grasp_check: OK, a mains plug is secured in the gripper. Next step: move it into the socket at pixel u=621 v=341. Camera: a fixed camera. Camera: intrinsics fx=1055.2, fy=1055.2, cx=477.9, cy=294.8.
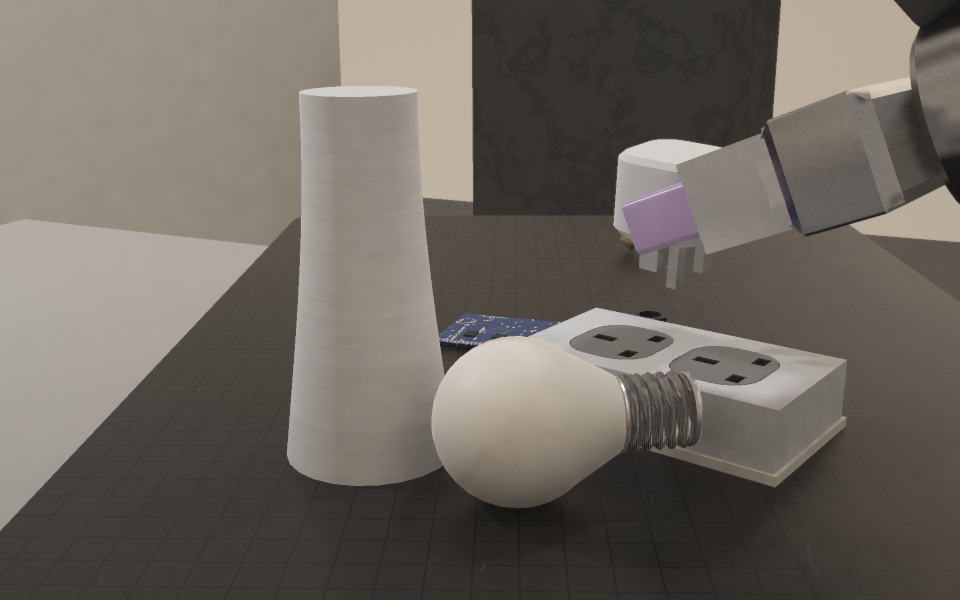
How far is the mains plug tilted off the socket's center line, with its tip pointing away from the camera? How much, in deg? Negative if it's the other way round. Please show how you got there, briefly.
If it were straight, the mains plug would be seen about 75° from end-on
It's seen about 70° from end-on
Its rear end leans 75 - 70 = 5° towards the camera, so its tip points away from the camera
=> +5
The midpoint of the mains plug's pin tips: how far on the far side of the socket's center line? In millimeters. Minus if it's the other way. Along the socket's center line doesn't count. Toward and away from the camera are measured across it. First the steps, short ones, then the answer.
Tip at [666, 273], socket at [621, 341]
Gap along the axis ≈ 24.9 mm
Pushed straight in, it lands at [663, 333]
Its miss has a component of 9.8 px away from the camera
Scale that way ≈ 0.79 px/mm
Offset = 9.8 / 0.79 = 12.4 mm
=> +12.4
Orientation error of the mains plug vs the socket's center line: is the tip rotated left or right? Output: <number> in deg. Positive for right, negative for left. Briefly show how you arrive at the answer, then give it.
Tip at [666, 273]
30 mm back along its center line: [673, 200]
If it were straight, that would be at [669, 198]
The difference has a component of 3.2 px right
At about 2.63 px/mm, that's 3.2 / 2.63 = 1.2 mm
Its rear end leans asin(1.2 / 30) = 2° that way, so its tip points left
=> -2
